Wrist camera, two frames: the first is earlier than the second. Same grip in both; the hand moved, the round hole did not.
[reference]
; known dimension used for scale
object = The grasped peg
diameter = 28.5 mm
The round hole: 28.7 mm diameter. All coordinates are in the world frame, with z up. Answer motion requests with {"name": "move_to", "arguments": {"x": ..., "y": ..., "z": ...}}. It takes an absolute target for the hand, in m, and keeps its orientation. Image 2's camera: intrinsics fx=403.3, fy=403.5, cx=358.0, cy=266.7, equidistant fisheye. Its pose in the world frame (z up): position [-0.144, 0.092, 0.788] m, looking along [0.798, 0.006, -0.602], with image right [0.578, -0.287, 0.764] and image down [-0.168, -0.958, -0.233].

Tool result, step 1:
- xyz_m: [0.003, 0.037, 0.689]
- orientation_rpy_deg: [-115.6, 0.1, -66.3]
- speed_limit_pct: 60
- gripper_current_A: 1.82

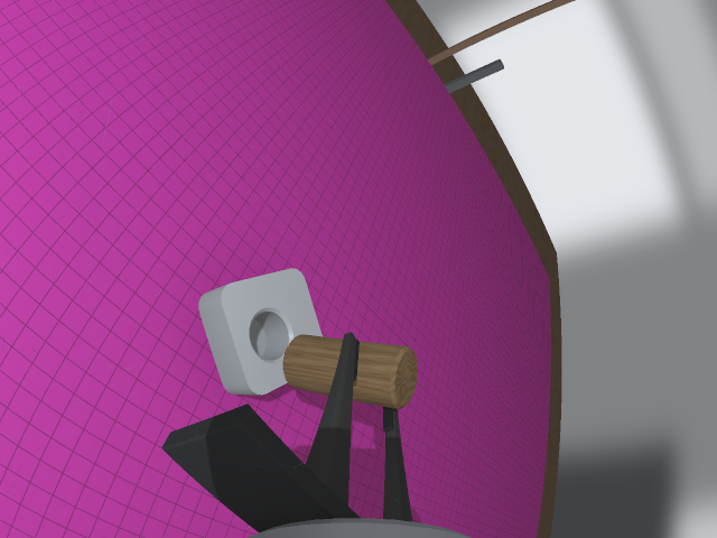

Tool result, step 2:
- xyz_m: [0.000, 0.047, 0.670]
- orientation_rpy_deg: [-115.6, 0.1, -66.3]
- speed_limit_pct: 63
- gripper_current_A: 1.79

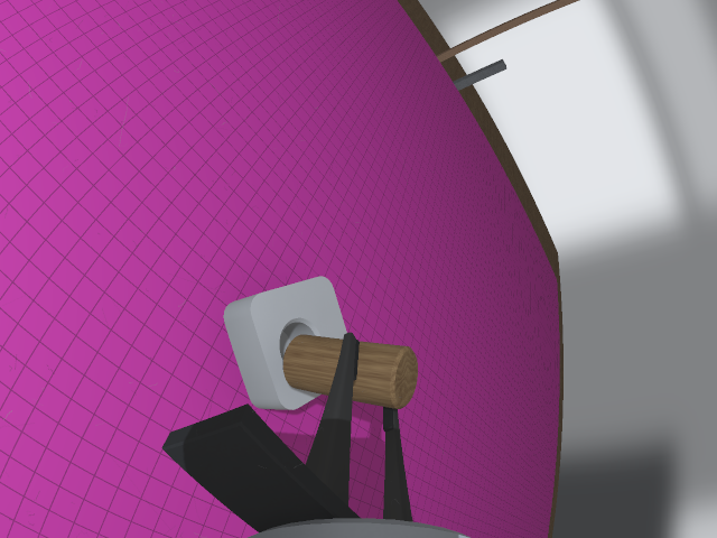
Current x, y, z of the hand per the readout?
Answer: [0.000, 0.047, 0.670]
